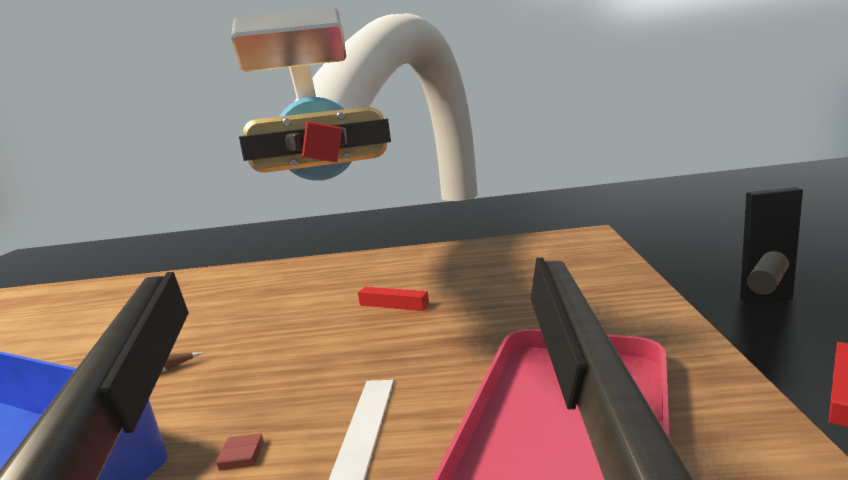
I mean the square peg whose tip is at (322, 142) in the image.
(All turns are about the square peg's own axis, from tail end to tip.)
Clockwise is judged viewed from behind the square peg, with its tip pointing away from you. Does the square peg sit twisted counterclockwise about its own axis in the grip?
yes

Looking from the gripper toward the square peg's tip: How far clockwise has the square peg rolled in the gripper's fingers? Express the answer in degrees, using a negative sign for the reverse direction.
-17

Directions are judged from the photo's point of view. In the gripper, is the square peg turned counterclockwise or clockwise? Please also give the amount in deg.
clockwise, 17 degrees
